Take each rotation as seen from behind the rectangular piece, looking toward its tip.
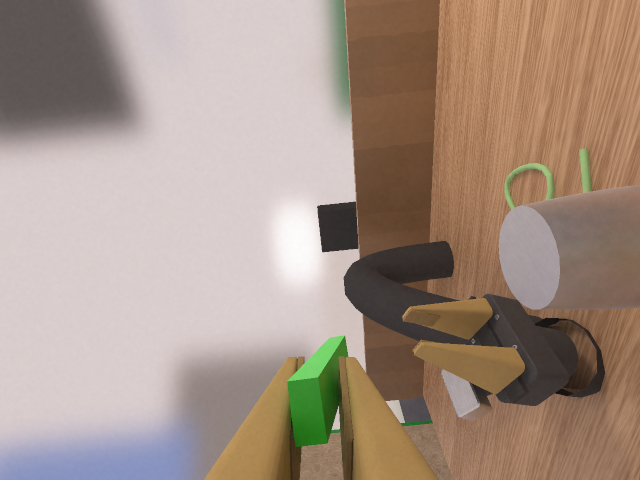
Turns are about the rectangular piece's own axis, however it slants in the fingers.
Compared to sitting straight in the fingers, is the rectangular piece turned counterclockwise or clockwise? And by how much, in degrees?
9° counterclockwise
